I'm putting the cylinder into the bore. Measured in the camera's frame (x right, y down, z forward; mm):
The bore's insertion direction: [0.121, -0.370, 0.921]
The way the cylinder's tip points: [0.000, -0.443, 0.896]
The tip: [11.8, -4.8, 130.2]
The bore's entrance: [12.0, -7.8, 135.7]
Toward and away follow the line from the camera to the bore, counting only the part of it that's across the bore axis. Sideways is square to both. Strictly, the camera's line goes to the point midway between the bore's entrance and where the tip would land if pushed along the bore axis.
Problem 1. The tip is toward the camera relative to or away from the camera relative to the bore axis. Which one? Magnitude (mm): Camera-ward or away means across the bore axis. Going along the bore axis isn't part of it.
away, 1 mm
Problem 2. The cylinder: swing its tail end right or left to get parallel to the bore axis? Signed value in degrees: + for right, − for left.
-7
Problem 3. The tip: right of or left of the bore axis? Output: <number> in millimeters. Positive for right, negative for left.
1
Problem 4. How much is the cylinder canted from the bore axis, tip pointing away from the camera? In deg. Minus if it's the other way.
-4
